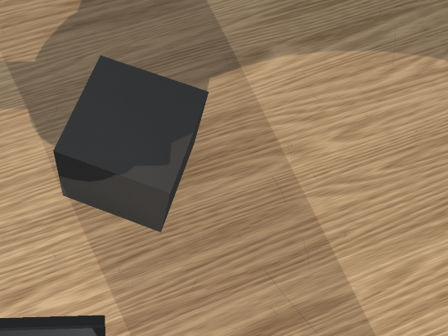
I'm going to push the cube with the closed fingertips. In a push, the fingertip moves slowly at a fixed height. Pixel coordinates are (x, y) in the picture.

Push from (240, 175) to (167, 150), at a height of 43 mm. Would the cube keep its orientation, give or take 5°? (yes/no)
yes
